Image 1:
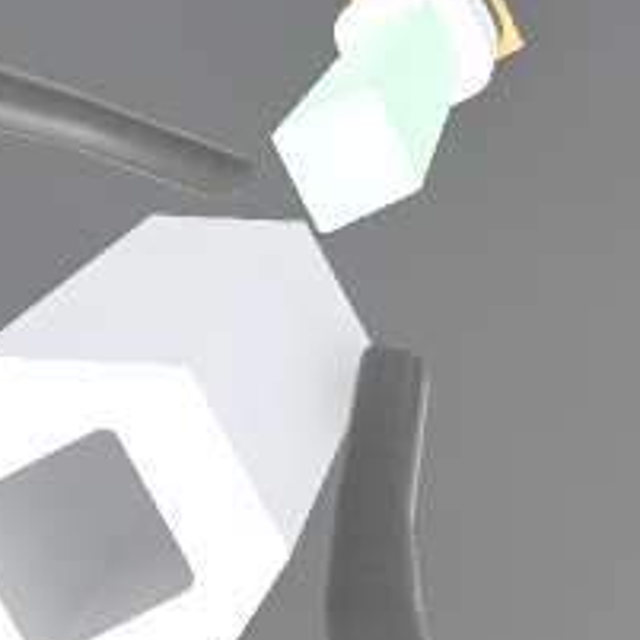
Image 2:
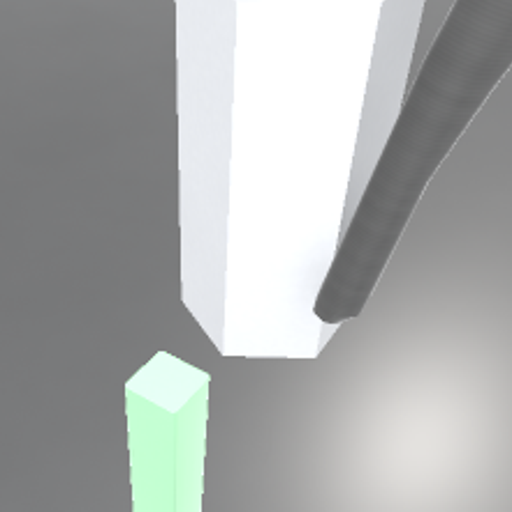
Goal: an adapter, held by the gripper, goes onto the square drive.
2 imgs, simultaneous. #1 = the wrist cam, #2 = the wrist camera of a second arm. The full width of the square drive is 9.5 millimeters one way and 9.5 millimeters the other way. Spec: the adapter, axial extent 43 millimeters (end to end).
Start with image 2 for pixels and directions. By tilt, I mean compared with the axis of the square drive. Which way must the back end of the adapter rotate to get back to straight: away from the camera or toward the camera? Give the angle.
Away from the camera, 2°
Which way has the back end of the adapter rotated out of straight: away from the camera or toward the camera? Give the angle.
Toward the camera, 2°
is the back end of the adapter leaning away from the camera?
no
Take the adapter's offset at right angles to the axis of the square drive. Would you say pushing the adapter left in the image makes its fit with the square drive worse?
No
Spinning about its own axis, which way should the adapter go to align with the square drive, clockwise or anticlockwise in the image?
It should go clockwise.
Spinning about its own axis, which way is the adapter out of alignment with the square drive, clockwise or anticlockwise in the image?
It's out anticlockwise.
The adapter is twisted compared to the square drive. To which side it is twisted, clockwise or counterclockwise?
Counterclockwise
